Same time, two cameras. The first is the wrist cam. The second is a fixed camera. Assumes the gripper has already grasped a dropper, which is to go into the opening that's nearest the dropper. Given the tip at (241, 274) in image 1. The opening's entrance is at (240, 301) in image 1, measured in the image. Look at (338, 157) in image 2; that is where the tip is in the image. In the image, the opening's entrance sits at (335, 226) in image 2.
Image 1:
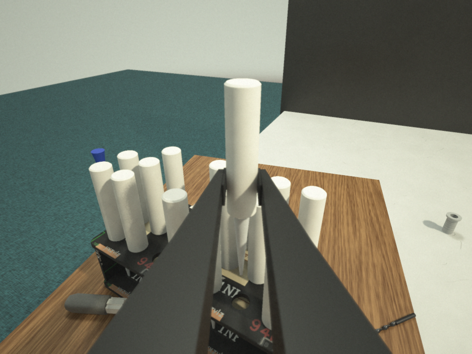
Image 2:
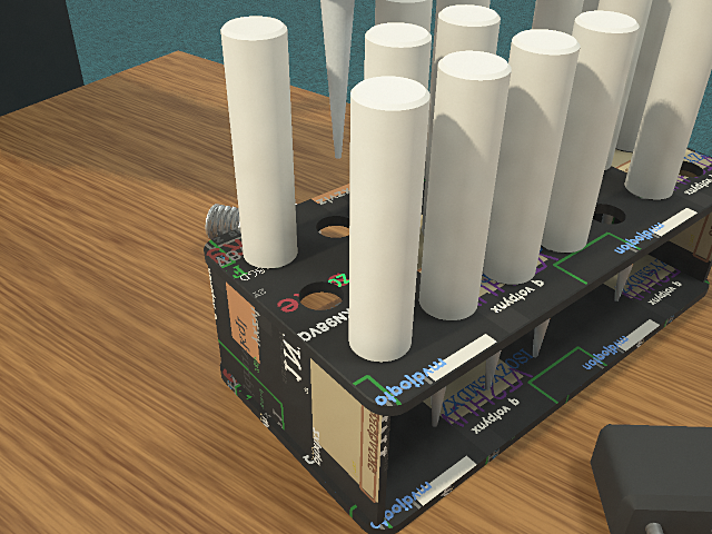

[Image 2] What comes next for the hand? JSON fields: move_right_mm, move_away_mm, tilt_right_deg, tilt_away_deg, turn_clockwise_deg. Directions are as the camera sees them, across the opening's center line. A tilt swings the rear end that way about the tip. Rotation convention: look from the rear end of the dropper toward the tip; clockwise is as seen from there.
{"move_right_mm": -0.9, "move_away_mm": 0.4, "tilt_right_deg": 0, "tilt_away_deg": 0, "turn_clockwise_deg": 0}
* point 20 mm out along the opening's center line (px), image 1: (240, 282)
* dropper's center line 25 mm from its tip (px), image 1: (241, 246)
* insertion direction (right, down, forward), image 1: [0.00, 0.87, 0.48]
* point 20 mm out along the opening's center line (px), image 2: (335, 174)
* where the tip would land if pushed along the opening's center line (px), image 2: (338, 227)
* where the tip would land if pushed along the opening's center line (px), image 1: (240, 300)
